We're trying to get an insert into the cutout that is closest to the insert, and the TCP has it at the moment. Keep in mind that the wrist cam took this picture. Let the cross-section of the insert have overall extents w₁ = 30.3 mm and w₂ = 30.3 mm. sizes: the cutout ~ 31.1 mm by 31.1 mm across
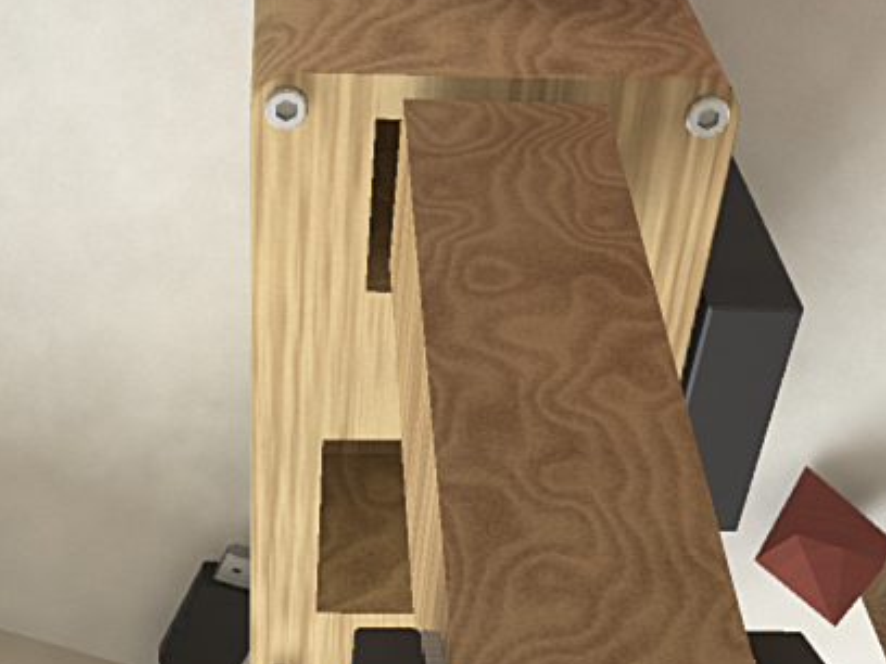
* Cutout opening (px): [468, 210]
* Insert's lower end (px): [493, 187]
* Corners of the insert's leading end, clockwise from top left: [403, 98], [606, 103], [575, 268], [389, 264]
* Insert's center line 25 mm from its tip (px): [509, 287]
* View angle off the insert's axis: 35 deg
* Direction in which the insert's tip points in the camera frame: [-0.01, -0.71, 0.70]
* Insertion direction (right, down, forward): [-0.02, -0.64, 0.76]
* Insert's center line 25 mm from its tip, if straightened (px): [511, 274]
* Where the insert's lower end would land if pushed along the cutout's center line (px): [491, 179]
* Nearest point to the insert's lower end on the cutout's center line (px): [469, 219]

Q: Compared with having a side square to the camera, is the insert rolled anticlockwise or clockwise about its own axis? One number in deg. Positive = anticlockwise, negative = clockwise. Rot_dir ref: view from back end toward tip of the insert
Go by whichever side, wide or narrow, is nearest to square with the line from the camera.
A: -14

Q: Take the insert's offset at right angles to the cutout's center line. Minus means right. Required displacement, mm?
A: 5 mm

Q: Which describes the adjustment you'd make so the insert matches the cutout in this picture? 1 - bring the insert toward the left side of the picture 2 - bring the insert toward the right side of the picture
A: 1

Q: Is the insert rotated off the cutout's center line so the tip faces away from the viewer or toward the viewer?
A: Toward

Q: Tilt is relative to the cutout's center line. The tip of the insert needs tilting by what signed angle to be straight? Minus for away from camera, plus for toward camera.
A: -5°

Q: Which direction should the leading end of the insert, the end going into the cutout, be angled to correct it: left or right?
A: left

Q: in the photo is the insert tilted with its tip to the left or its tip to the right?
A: right

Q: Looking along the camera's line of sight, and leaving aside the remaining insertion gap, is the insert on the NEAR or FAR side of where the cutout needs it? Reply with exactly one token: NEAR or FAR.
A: NEAR

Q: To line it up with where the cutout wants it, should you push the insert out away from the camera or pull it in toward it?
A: Push out
